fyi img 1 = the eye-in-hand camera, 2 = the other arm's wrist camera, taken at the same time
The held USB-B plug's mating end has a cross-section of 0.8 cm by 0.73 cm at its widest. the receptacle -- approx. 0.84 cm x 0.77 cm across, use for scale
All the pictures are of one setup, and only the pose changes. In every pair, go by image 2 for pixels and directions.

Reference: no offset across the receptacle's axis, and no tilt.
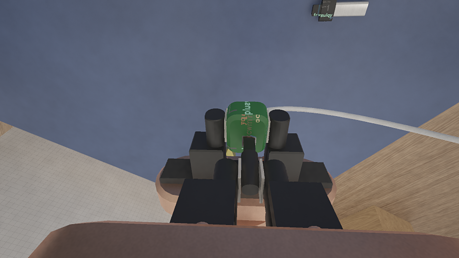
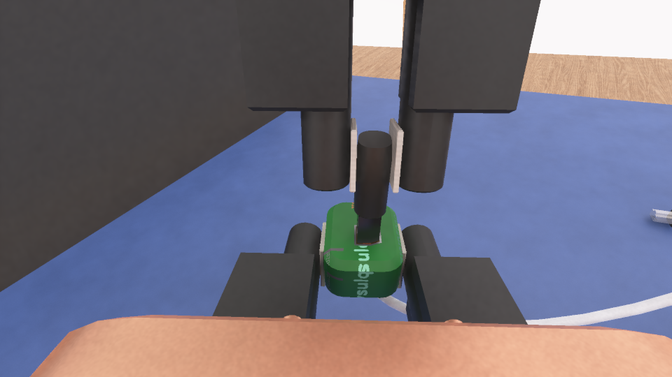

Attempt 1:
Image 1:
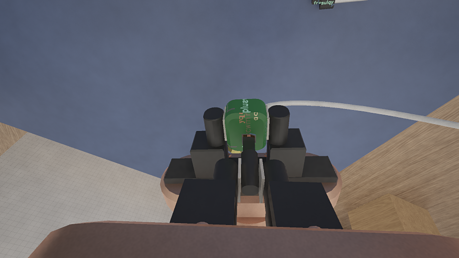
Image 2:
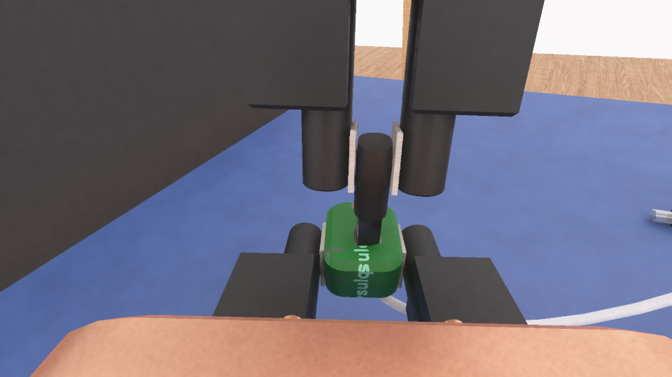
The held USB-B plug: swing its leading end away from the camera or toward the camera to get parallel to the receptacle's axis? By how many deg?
0°

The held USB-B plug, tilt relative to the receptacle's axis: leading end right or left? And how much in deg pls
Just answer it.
0°
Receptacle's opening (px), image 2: [367, 235]
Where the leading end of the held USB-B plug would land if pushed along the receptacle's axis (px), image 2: [367, 237]
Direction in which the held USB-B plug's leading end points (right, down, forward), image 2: [0.00, 0.79, 0.61]
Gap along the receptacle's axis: 0.1 mm

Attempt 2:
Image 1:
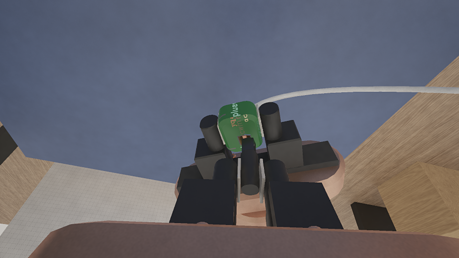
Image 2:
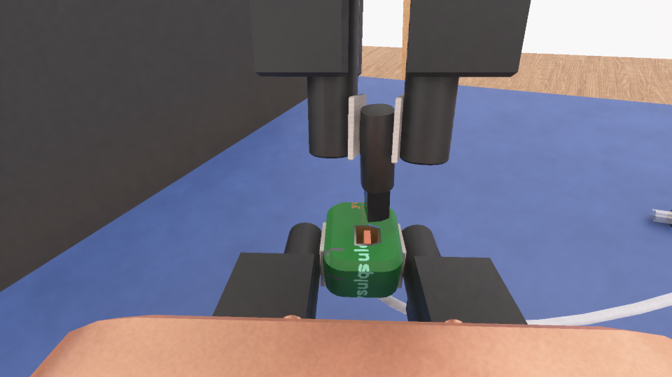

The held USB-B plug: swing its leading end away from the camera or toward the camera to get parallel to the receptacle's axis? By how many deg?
Away, 4°

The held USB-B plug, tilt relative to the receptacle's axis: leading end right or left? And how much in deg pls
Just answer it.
Right, 4°
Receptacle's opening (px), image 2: [367, 235]
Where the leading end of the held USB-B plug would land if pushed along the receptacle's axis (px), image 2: [375, 227]
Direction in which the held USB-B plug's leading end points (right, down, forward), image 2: [0.06, 0.83, 0.55]
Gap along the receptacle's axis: 5.9 mm
